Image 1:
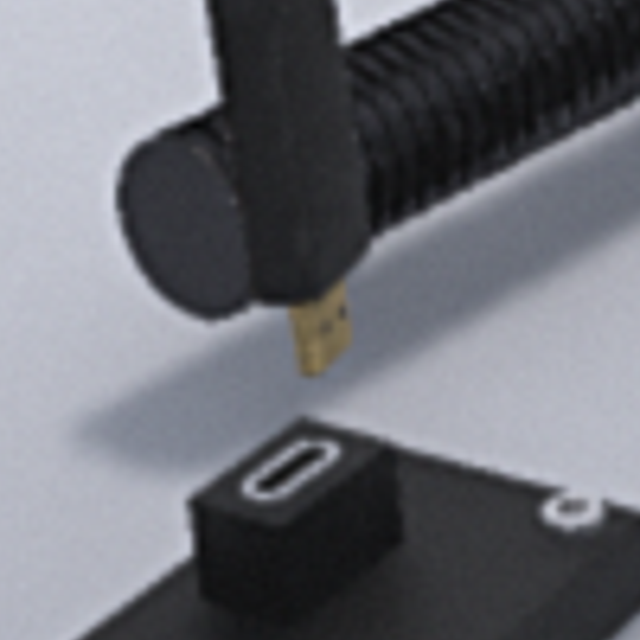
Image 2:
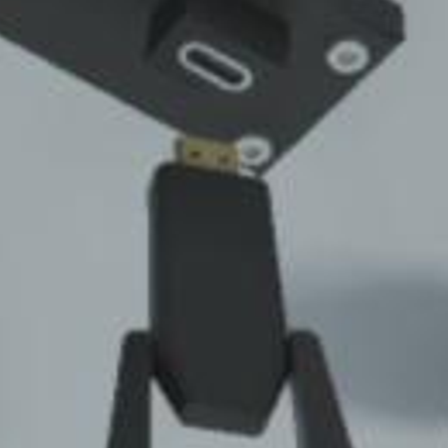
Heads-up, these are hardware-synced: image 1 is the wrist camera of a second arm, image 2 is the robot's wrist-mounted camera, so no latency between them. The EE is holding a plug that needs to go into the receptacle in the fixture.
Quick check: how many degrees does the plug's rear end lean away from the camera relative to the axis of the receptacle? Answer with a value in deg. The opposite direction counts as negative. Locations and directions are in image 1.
7
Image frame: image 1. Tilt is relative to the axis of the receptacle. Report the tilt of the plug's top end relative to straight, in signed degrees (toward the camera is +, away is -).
-7°
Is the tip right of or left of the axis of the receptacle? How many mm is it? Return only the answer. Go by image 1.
4.0 mm right
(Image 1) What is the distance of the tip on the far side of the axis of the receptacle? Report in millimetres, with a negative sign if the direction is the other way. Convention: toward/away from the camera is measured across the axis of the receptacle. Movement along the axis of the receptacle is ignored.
-1.0
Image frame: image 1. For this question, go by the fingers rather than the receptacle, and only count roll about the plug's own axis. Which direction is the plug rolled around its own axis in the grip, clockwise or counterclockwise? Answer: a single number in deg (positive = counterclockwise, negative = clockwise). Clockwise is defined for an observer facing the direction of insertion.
-14
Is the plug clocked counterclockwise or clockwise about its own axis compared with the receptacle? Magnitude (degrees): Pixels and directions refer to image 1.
18° counterclockwise
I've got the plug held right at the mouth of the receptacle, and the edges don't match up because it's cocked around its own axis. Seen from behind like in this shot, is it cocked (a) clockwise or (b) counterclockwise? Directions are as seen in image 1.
b
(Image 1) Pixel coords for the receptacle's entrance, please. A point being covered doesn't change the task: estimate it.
x=290, y=469
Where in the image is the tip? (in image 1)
x=326, y=358
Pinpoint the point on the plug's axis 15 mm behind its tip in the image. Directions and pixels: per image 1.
x=298, y=181
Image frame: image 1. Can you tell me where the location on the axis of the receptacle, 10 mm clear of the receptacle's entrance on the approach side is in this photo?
x=276, y=361
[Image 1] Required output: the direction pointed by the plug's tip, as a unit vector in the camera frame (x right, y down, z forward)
[0.10, 0.91, 0.39]
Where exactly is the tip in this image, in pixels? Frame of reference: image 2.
x=205, y=146
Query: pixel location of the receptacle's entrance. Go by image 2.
x=215, y=66
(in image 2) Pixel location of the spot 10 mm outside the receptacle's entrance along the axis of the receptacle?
x=210, y=121
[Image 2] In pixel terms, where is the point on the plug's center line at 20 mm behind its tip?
x=213, y=267
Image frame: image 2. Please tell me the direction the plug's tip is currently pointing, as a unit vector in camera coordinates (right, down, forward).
[0.00, -0.56, 0.83]
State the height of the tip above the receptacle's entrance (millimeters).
10.3
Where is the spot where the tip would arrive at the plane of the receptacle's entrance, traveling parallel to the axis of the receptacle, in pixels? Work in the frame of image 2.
x=210, y=90
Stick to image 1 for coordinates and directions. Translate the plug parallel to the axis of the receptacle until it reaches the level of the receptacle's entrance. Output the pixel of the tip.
x=339, y=469
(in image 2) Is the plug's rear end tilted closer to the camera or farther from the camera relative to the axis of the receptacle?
Closer
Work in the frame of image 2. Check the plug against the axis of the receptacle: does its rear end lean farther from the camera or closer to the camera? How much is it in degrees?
3° closer
